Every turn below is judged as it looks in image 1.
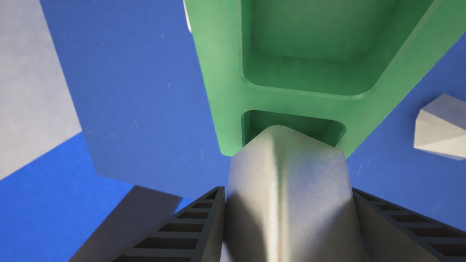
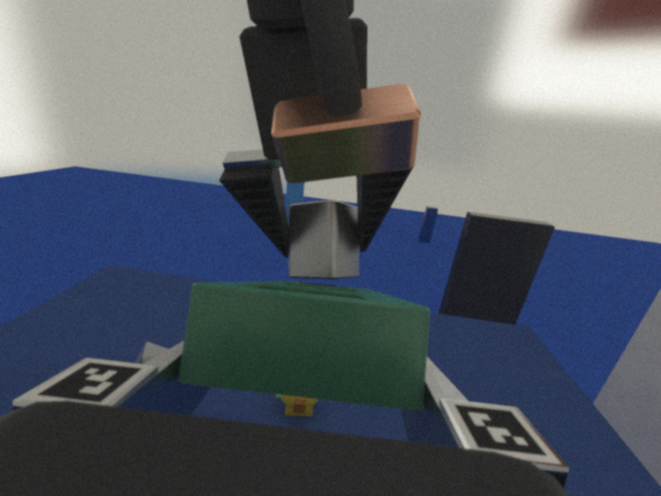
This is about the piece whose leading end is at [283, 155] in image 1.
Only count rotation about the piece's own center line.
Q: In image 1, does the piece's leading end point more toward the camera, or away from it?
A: away

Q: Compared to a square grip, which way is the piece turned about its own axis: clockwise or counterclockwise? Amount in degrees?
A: clockwise, 31°

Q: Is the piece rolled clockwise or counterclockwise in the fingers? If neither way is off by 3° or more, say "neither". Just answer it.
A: clockwise
